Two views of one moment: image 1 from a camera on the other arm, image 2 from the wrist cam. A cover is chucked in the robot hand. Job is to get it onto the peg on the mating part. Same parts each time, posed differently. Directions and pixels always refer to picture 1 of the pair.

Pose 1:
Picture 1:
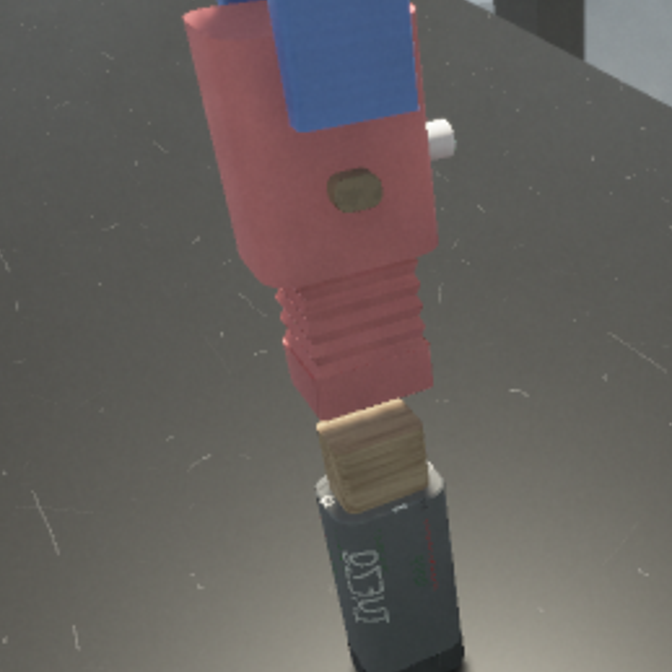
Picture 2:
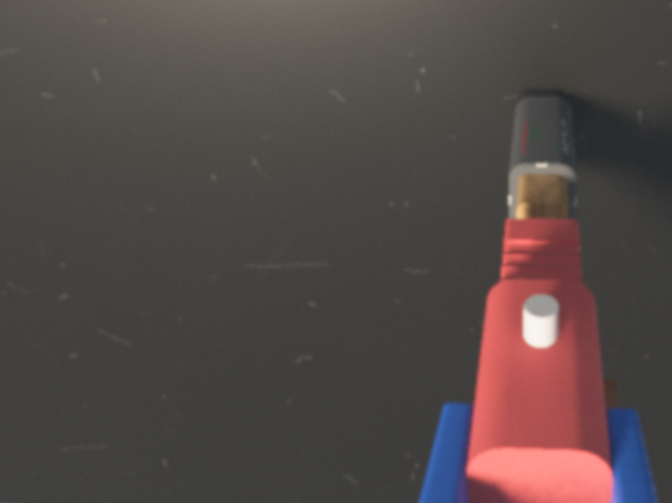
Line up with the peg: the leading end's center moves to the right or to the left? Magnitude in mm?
0.0 mm
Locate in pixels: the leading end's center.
(362,383)
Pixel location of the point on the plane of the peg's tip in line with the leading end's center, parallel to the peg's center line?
(369,425)

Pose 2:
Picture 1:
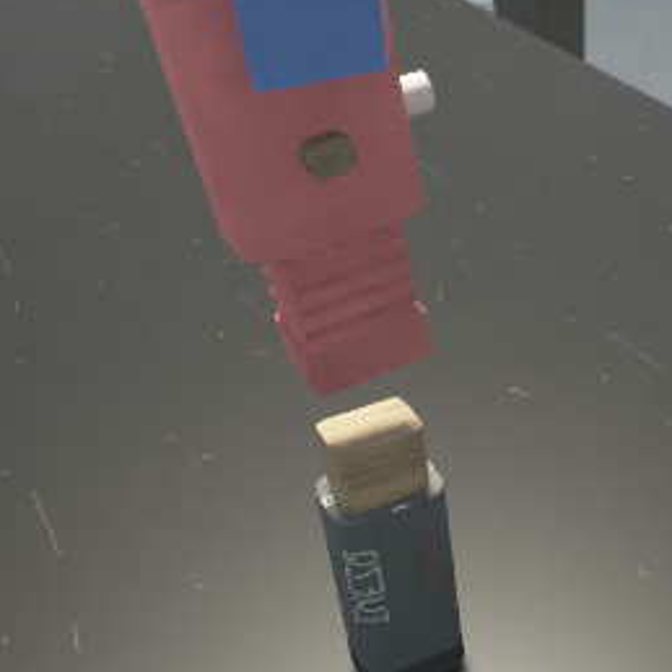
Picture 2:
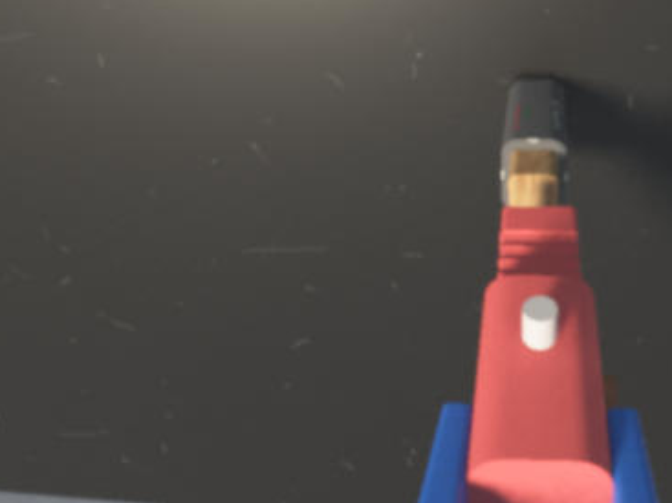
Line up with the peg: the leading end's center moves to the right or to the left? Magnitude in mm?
0.5 mm left
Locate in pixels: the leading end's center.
(360,354)
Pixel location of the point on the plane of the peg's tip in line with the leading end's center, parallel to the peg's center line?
(372,430)

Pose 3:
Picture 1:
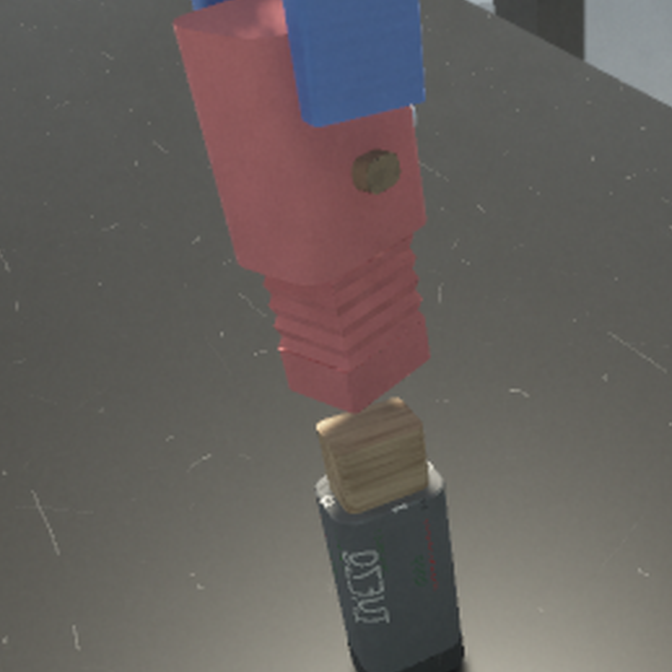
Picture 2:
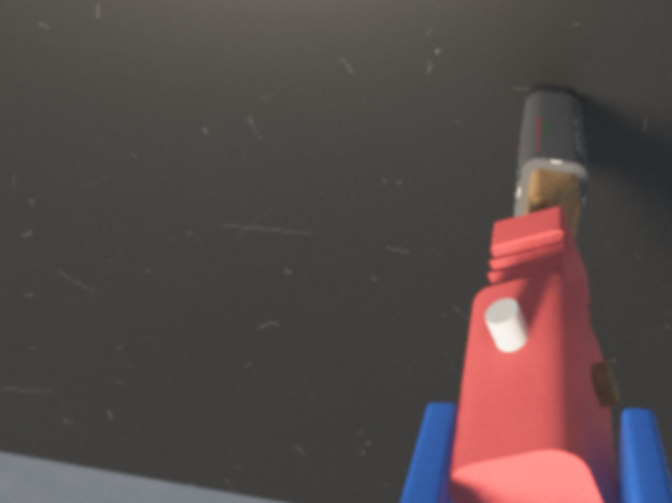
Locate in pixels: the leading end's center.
(361,373)
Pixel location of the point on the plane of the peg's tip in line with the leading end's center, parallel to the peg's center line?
(368,417)
